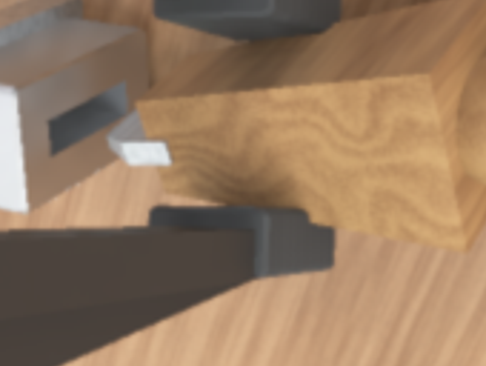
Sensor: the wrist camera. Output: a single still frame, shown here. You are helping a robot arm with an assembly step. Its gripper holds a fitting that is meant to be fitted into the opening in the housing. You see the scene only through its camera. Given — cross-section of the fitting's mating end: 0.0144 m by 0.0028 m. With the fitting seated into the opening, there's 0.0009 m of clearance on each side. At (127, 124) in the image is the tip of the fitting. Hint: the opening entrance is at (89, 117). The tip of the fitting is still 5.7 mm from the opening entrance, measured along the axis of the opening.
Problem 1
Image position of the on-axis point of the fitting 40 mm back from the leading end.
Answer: (436, 118)

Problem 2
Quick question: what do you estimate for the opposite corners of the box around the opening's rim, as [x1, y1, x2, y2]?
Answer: [47, 80, 127, 157]

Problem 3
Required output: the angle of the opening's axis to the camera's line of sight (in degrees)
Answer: 56°

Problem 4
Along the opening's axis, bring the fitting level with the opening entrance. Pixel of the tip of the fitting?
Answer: (88, 117)

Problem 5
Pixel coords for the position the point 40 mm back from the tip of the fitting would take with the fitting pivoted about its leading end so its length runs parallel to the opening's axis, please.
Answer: (440, 182)

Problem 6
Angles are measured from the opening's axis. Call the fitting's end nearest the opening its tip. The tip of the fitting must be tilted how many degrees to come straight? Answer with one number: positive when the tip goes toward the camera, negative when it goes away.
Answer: +5°

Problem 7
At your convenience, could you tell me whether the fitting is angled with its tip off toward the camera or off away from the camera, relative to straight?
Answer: Away

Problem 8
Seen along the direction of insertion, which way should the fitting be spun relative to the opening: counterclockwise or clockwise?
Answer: It should be spun clockwise.

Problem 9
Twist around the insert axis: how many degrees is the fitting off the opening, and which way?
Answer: 10°, counterclockwise

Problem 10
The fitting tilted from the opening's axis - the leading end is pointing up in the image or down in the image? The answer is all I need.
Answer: Down

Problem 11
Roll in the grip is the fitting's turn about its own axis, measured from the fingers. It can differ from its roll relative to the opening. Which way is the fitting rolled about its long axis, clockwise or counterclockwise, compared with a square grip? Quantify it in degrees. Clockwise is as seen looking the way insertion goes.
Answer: Counterclockwise, 31°
